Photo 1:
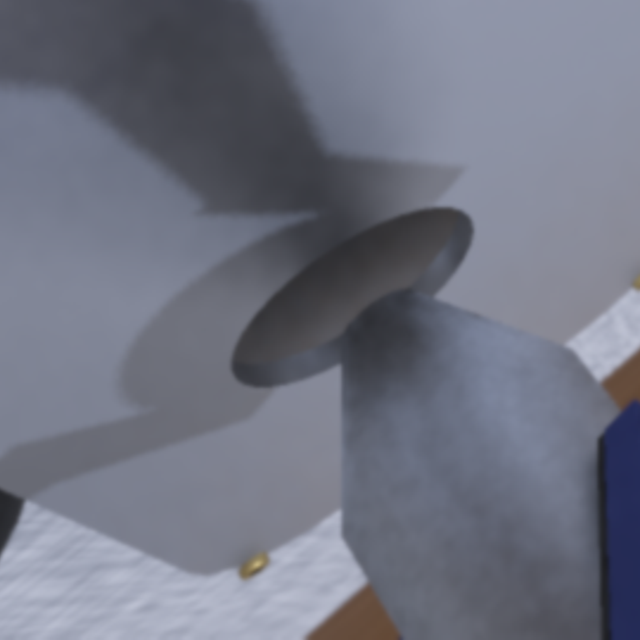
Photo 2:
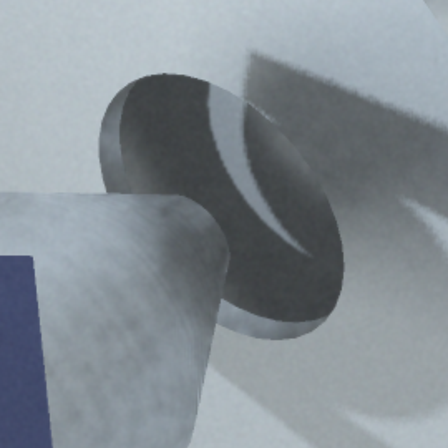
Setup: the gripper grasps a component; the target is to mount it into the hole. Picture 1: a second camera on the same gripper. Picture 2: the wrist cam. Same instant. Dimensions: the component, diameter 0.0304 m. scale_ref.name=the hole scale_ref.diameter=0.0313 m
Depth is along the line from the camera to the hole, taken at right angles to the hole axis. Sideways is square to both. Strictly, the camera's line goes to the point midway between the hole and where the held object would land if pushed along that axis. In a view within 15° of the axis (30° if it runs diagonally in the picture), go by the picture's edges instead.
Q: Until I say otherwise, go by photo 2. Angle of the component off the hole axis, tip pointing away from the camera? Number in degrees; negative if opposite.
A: -2
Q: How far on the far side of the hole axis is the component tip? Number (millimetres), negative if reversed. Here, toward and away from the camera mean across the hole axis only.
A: 1
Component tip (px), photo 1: (378, 317)
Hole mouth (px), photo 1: (360, 298)
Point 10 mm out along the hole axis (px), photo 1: (403, 366)
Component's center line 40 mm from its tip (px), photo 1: (586, 617)
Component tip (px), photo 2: (192, 235)
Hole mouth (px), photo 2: (212, 208)
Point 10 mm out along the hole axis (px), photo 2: (150, 256)
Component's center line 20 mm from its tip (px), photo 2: (57, 340)
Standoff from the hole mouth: 4 mm
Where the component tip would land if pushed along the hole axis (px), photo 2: (214, 218)
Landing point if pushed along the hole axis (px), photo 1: (362, 292)
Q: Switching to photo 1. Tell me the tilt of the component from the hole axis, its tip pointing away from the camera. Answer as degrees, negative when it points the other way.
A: 0
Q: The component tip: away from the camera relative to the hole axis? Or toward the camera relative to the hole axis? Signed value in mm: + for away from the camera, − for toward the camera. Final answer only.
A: -1
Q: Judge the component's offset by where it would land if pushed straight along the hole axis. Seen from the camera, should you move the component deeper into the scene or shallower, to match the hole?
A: Deeper
